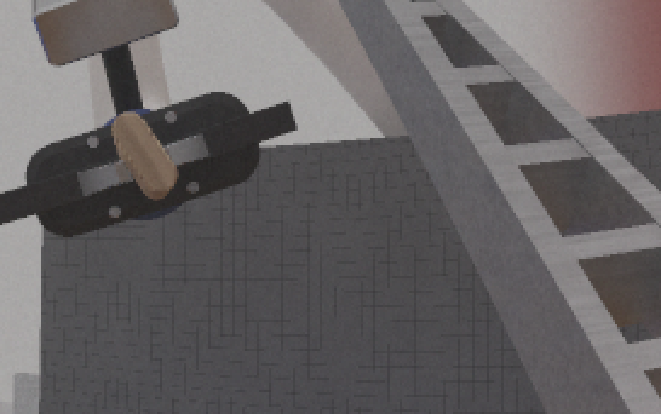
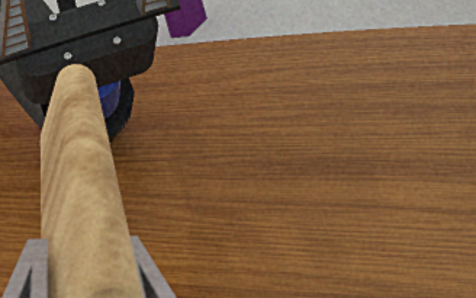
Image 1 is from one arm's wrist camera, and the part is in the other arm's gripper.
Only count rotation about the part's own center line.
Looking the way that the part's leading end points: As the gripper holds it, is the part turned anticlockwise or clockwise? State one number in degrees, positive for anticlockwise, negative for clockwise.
-17
